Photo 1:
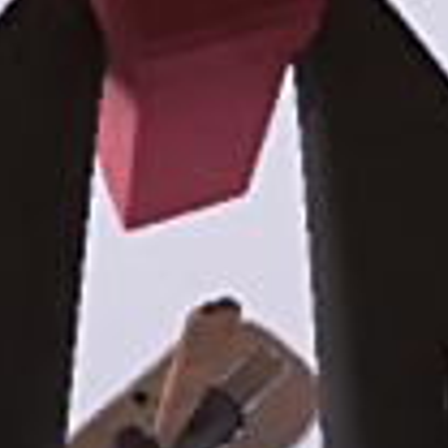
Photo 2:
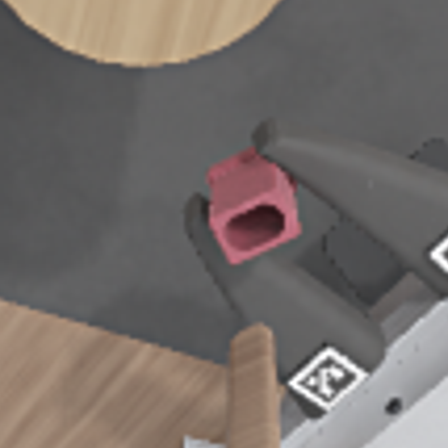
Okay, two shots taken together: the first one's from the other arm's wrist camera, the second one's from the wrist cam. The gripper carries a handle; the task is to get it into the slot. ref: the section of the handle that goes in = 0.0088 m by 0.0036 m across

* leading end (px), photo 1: [217, 305]
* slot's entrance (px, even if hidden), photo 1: [171, 176]
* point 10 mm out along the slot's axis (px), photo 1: [165, 208]
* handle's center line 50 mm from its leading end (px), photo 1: [186, 387]
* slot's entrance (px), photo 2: [254, 227]
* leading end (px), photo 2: [250, 332]
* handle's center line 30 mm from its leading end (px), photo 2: [252, 403]
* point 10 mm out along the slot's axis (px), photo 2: [255, 242]
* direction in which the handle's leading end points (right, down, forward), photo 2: [0.07, -0.51, 0.86]
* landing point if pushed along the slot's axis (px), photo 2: [249, 279]
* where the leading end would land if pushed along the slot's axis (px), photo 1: [246, 230]
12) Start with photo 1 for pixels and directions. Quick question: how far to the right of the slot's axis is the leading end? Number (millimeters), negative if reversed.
+11
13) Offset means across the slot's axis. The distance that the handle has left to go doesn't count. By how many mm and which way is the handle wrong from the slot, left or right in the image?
11 mm right
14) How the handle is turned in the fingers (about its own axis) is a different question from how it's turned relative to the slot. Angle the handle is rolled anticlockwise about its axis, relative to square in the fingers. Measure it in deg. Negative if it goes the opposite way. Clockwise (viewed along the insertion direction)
+26
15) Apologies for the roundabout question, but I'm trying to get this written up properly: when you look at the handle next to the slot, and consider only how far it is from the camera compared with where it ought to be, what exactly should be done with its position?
Move it farther from the camera
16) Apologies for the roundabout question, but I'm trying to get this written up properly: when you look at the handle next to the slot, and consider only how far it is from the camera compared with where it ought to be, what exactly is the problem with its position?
It's too close to the camera
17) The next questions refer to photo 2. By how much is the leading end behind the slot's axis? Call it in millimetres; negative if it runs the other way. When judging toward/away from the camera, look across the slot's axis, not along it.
+12
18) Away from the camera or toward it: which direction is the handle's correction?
Toward the camera.
